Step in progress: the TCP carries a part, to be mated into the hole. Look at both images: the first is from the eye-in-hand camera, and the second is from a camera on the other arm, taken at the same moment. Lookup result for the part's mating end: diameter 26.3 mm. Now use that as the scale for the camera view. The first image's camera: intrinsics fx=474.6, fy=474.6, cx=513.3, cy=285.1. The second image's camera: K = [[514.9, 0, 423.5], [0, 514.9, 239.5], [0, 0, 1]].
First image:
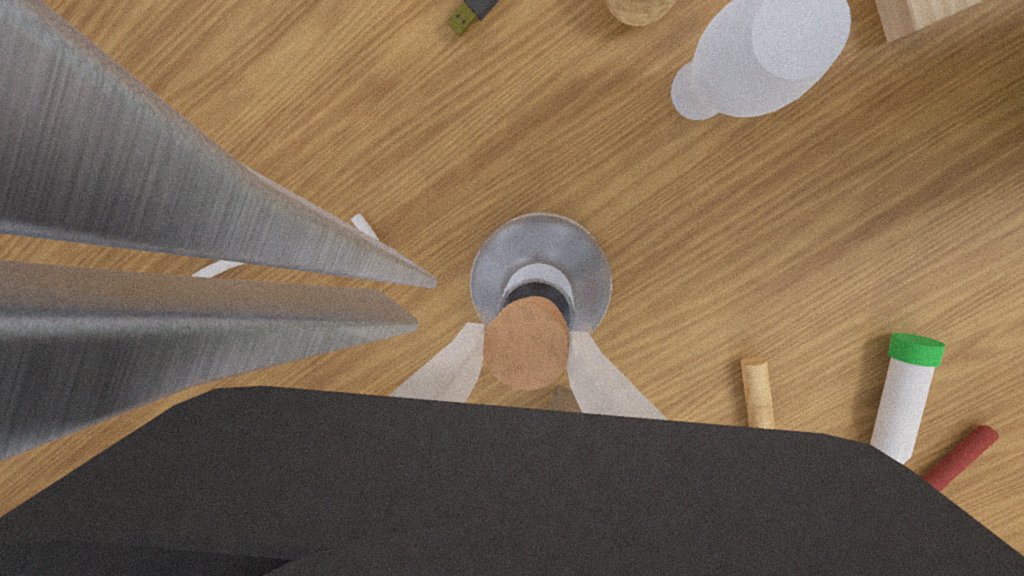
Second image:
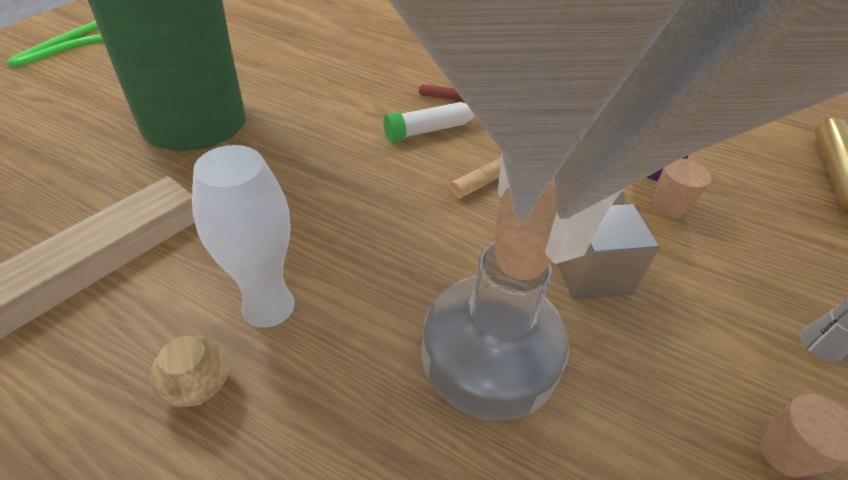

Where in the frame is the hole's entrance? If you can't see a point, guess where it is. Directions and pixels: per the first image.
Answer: (535, 315)
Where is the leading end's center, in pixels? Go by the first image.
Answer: (535, 322)
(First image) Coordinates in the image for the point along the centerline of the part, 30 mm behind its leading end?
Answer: (525, 349)
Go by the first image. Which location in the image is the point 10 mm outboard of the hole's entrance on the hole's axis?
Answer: (534, 323)
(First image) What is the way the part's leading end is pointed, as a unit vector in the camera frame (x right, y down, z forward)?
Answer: [0.16, -0.21, 0.96]
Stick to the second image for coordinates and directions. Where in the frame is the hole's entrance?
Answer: (515, 264)
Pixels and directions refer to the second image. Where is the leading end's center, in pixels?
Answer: (520, 259)
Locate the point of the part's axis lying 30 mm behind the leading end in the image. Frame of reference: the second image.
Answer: (539, 208)
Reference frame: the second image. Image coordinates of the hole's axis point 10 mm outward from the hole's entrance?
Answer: (520, 248)
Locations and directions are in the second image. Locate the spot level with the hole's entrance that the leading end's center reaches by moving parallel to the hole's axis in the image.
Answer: (519, 263)
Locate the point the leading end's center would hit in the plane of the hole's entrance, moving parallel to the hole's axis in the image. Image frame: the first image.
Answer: (536, 320)
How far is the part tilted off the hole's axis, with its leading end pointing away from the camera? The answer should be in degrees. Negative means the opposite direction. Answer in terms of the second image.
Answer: 3.2
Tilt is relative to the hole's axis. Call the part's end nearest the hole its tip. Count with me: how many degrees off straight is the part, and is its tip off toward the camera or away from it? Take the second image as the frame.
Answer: 3.2 degrees, away from the camera.
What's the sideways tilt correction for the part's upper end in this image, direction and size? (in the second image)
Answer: Left, 2.8°
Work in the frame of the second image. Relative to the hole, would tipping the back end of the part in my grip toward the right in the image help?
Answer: No
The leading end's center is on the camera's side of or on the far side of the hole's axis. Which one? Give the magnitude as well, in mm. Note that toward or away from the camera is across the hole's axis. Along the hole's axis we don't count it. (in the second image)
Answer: far side, 1.3 mm
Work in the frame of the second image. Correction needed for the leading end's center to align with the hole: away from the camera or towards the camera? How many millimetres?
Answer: towards, 1.3 mm
